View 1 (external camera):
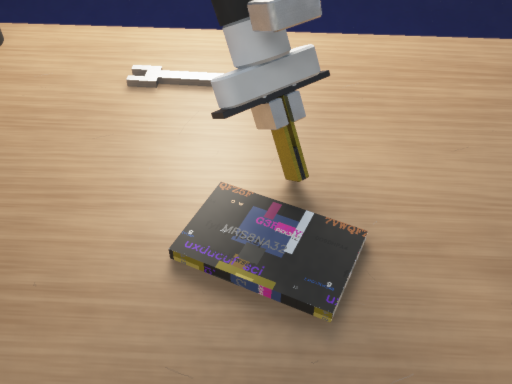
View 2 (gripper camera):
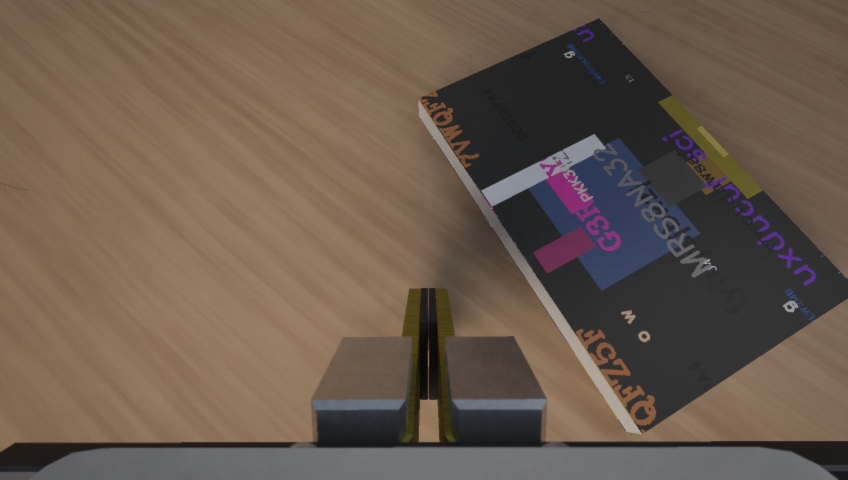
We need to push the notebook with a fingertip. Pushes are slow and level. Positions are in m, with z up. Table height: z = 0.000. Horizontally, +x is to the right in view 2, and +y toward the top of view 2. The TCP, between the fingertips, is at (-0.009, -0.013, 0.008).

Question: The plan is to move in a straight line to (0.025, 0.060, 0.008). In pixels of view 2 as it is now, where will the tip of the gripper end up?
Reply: (510, 139)

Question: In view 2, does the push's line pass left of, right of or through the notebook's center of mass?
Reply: Left of it

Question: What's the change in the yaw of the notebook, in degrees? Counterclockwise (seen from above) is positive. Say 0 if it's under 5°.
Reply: -22

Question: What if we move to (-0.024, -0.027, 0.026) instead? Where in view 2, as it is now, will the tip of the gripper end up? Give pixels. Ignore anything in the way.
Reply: (377, 355)

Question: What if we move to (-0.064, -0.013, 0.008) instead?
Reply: (271, 319)
